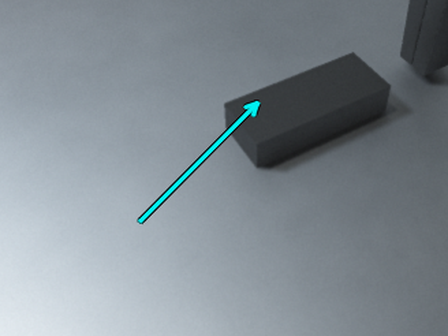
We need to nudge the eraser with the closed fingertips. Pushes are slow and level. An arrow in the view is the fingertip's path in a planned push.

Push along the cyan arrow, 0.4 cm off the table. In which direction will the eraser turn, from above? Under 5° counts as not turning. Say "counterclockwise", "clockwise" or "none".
clockwise
